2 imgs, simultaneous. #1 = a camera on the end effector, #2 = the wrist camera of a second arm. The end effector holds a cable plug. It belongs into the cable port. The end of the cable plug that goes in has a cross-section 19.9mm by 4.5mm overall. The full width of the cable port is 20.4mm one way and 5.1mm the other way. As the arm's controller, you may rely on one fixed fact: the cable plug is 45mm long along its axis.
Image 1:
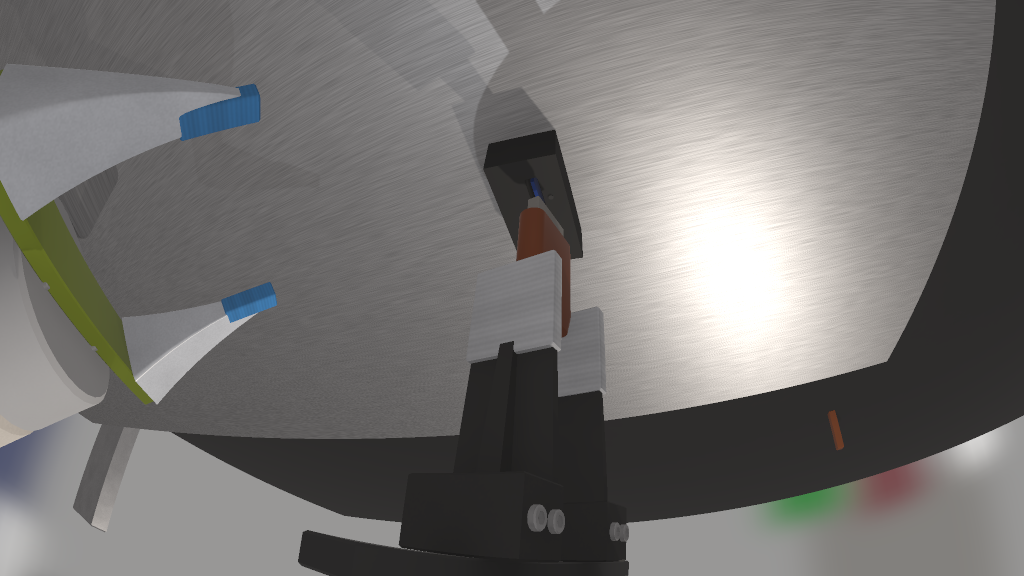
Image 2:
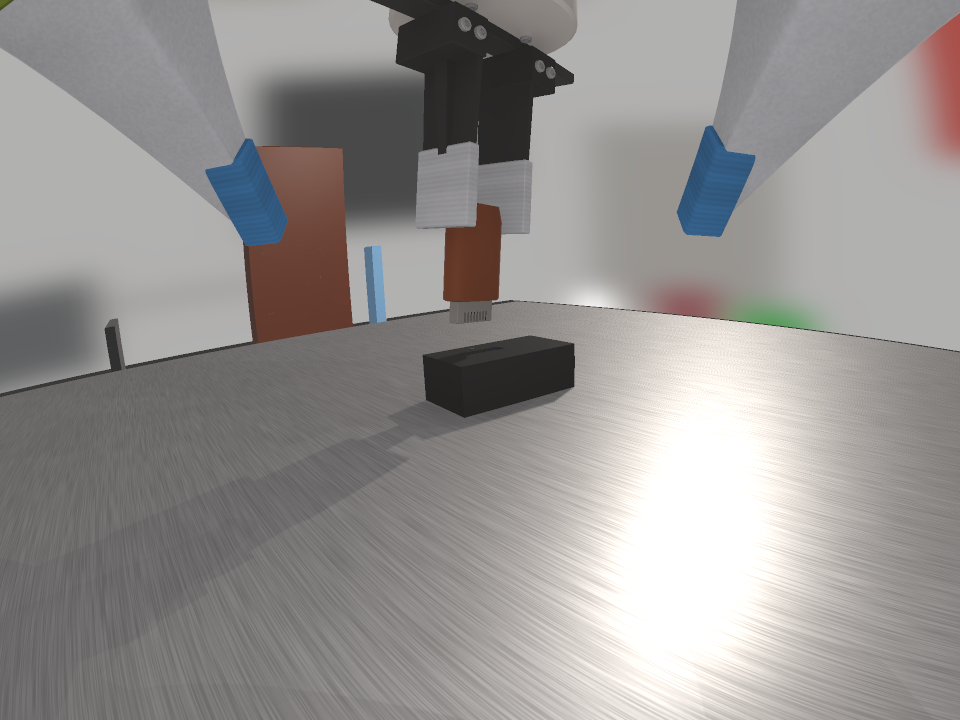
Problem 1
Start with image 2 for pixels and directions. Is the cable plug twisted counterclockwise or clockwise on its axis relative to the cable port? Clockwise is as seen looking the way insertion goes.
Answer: counterclockwise
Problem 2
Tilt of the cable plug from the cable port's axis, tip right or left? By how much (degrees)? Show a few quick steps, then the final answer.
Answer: Tip at [470, 321]
30 mm back along its center line: [473, 243]
If it were straight, that would be at [467, 243]
The difference has a component of 6.7 px right
At about 2.65 px/mm, that's 6.7 / 2.65 = 2.5 mm
Its back end leans asin(2.5 / 30) = 5° that way, so its tip points left
Answer: 5° left
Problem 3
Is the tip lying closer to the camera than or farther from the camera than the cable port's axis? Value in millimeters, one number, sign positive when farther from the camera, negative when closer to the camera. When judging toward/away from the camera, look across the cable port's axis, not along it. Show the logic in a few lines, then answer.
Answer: Image 2: tip at [470, 321], cable port at [479, 351]
Image 1: tip at [546, 215], cable port at [537, 199]
Let g be the gap along the axis, d the offset away from image 2's camera, and s the offset to the right in image 2
s ≈ -2.8 mm
In image 2 it looks 11.6 mm out along the axis: 0.98 g + 0.21 d = 11.6
In image 1 it looks 3.5 mm across the axis (right is positive): 0.95 d - 0.3 s = 3.5
Solving: g = 11.2 mm, d = 2.8 mm
Answer: 2.8
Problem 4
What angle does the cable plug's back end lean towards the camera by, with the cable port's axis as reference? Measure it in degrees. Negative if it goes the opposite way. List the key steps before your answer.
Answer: If it were straight, the cable plug would be seen about 82° from end-on
It's seen about 83° from end-on
Its back end leans 83 - 82 = 1° farther from the camera, so its tip points closer to the camera
Answer: -1
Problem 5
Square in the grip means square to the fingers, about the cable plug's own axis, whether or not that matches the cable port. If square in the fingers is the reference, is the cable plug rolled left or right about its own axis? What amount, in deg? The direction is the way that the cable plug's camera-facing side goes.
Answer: 0°
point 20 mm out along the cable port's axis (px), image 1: [535, 234]
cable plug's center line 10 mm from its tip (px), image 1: [545, 235]
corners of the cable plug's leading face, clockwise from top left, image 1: [527, 199], [538, 195], [564, 229], [553, 233]
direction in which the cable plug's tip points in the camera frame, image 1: [0.07, -0.82, 0.57]
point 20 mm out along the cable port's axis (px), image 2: [477, 299]
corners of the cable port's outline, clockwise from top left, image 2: [453, 354], [497, 346], [504, 348], [460, 356]
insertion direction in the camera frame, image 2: [0.05, 0.97, 0.22]
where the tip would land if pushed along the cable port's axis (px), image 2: [472, 350]
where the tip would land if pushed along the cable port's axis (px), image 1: [546, 196]
